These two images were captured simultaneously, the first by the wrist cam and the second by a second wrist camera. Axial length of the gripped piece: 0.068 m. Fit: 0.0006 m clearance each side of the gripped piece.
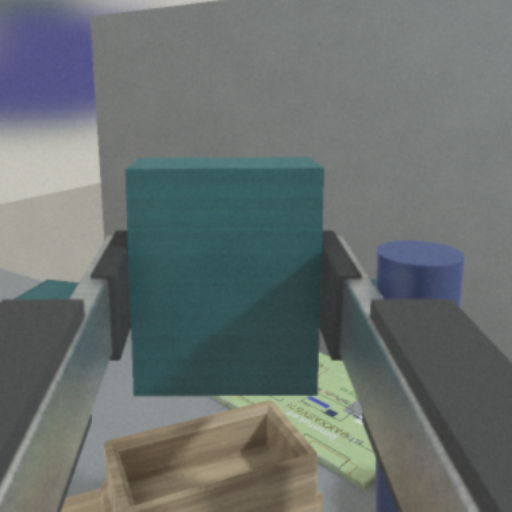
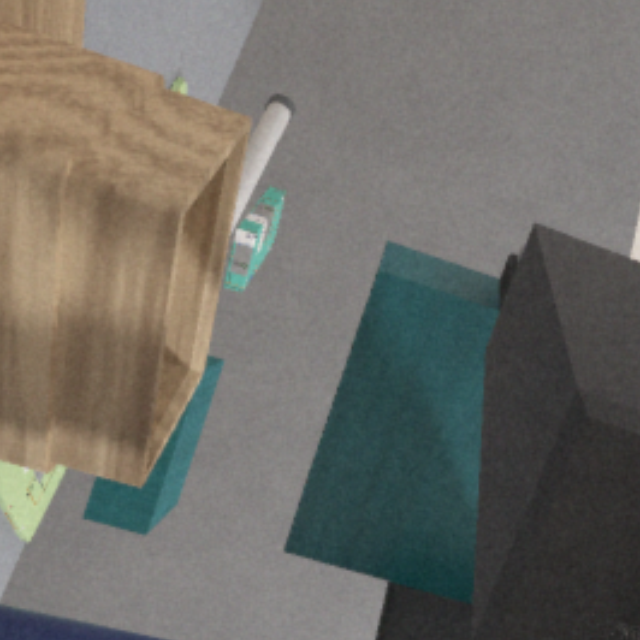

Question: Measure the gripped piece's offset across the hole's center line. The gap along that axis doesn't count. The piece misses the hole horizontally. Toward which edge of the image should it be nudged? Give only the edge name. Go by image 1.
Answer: left
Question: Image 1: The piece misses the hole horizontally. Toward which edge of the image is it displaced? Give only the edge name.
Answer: right
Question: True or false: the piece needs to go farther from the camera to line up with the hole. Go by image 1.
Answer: True
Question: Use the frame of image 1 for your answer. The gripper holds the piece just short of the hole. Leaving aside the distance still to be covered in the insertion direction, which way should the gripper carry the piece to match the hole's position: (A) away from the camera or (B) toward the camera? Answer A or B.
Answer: A
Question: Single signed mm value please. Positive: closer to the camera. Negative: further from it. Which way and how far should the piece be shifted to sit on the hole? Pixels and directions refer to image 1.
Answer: -4
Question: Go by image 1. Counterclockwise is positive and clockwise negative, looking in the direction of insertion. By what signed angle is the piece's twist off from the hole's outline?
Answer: -21.1°
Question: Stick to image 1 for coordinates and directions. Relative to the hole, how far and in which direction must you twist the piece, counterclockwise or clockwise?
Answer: Twist it 21.1° counterclockwise.
